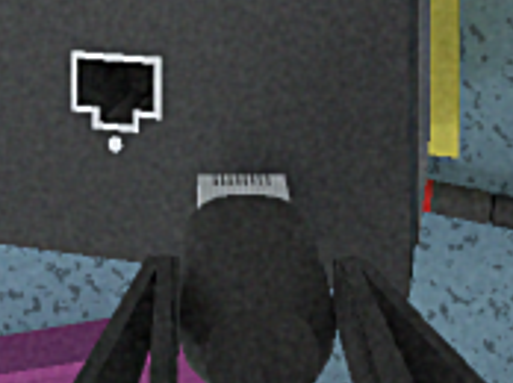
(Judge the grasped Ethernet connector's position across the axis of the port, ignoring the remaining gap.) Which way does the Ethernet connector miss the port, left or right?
right
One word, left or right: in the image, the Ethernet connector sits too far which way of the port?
right
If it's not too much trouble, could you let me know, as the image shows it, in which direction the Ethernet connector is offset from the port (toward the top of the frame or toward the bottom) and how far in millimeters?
Toward the bottom of the frame, 12 mm
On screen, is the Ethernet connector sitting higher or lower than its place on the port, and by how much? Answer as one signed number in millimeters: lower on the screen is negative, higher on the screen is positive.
-12 mm
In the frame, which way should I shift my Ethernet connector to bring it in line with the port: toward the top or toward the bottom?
top
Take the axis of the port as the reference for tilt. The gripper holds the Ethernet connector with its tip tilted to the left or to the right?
The tip is tilted to the left.
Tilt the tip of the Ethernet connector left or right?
Right
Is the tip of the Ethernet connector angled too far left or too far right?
Too far left
